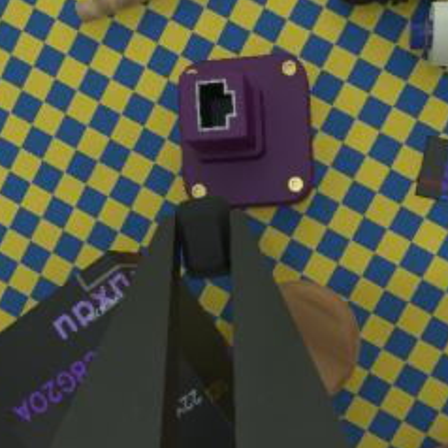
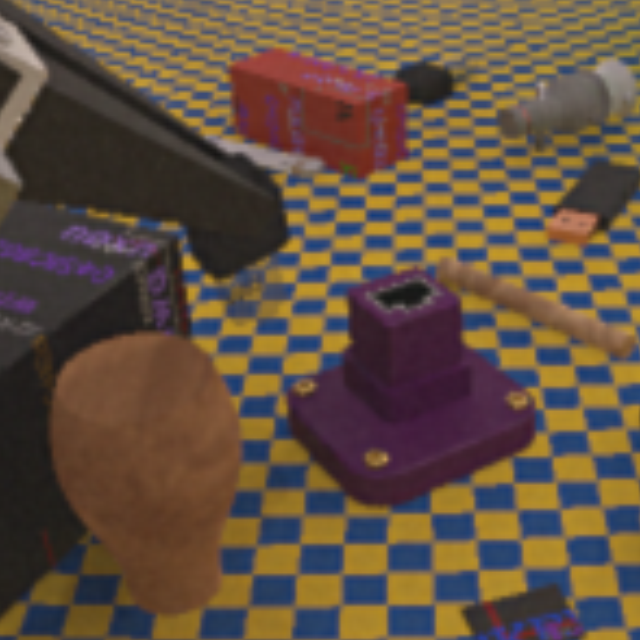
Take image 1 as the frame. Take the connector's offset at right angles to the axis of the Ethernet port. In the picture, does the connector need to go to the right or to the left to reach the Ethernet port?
It needs to go to the left.
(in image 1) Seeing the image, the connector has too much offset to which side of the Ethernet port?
The right
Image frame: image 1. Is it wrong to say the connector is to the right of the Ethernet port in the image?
No
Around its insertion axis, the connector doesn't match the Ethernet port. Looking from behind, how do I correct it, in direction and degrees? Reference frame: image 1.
Clockwise by 5°
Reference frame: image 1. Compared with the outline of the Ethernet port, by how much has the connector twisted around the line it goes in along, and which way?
Anticlockwise, 5°.
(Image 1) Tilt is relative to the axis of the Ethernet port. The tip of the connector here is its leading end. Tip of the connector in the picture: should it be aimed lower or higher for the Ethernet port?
lower
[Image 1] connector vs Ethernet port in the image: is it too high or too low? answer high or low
low
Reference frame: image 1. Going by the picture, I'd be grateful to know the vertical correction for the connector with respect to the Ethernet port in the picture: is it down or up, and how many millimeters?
Up, 35 mm
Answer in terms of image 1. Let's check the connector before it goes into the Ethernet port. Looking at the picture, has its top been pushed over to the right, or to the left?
Right
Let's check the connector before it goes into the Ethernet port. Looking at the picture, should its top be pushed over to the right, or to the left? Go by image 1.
Left
